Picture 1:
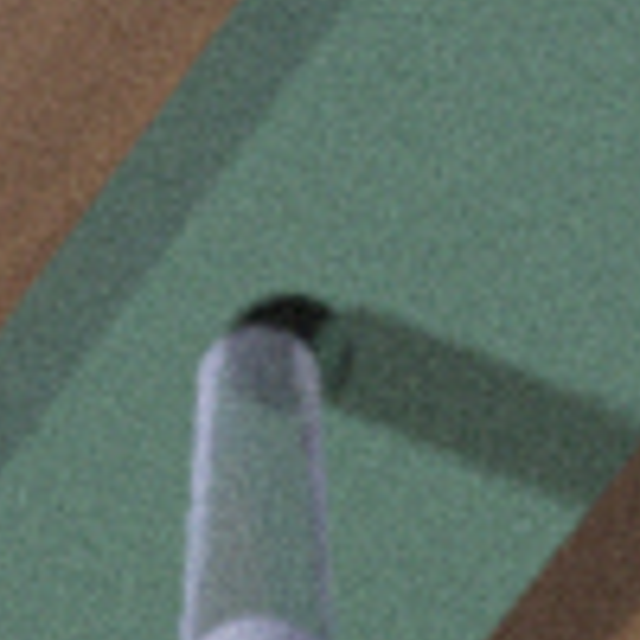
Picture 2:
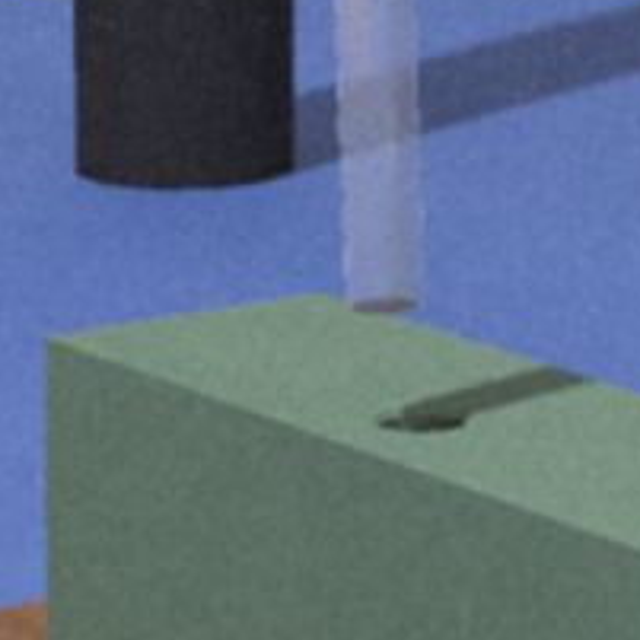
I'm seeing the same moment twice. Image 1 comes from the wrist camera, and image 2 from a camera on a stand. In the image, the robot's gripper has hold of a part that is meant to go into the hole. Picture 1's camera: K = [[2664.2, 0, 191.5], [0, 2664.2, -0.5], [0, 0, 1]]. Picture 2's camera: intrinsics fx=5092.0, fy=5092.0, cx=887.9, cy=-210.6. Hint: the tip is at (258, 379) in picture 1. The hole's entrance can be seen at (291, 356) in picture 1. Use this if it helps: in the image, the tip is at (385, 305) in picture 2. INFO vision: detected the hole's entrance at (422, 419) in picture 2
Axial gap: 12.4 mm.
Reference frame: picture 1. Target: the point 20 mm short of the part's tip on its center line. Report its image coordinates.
(259, 495)
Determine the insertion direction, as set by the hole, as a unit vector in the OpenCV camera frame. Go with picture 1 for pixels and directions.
[0.02, -0.24, 0.97]
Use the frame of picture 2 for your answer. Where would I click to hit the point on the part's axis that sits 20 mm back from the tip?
(378, 113)
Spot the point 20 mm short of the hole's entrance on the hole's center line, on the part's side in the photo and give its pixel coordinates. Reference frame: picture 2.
(422, 229)
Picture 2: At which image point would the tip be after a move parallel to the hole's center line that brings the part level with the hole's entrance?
(385, 423)
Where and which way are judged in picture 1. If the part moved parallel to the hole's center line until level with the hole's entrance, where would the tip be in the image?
(257, 314)
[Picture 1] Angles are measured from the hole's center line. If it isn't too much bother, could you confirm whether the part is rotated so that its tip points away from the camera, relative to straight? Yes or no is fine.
Yes
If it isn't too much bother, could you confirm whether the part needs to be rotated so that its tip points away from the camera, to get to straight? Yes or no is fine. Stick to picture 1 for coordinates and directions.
No
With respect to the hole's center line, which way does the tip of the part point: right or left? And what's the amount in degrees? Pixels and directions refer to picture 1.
0°
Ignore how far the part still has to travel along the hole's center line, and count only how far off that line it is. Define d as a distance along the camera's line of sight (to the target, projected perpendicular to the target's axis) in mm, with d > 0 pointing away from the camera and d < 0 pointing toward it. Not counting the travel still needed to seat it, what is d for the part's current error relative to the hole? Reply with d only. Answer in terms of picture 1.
-3.3
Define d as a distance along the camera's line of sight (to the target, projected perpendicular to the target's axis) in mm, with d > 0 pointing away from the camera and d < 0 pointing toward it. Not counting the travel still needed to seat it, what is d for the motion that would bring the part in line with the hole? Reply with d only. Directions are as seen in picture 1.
3.3
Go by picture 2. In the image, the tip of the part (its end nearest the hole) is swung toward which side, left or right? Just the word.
right
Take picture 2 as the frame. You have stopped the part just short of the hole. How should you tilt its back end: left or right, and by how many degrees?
Right, 2°
